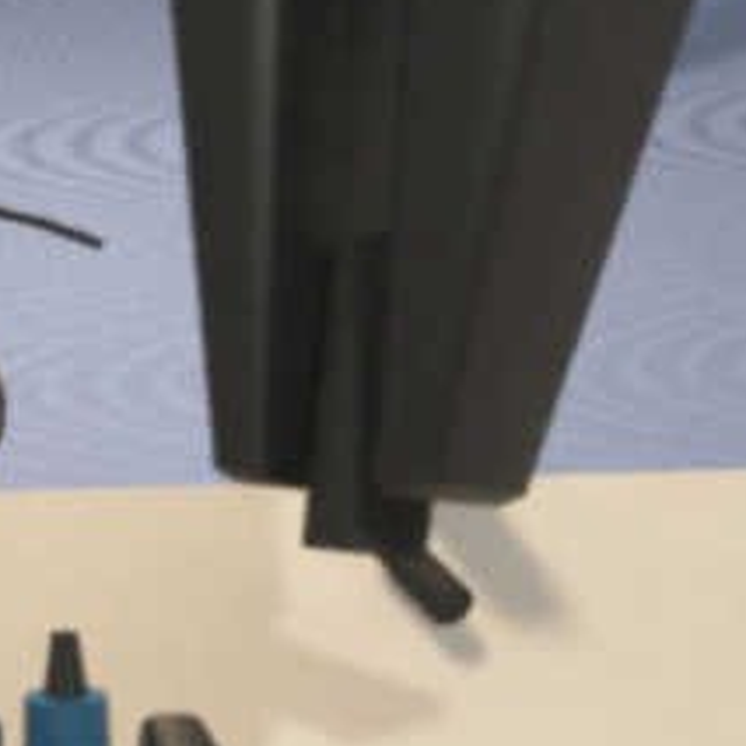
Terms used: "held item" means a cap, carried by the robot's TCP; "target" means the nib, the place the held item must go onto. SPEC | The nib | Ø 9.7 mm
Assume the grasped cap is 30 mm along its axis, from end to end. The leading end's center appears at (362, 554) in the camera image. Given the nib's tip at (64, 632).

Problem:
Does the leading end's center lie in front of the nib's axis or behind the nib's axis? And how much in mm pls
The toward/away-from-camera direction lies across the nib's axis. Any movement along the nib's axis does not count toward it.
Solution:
in front, 1.3 mm

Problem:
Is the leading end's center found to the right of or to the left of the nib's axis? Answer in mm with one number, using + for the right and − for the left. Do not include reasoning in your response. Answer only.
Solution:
29.3

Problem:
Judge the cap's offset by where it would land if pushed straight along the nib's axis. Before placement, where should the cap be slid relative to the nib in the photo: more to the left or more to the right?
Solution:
It should be slid more to the left.

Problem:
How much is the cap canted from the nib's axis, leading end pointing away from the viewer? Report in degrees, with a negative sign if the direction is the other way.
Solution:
-5.7

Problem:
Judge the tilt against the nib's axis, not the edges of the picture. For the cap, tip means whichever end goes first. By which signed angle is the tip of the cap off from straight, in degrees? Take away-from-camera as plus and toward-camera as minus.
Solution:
-5.7°

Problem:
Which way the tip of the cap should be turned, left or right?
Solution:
It should be turned to the right.

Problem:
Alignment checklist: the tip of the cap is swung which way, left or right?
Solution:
left
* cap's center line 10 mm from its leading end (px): (374, 450)
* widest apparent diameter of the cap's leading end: 128 px
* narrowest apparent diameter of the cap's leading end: 3 px
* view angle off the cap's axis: 88.8 degrees
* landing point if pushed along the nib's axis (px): (361, 634)
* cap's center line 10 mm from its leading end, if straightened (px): (364, 450)
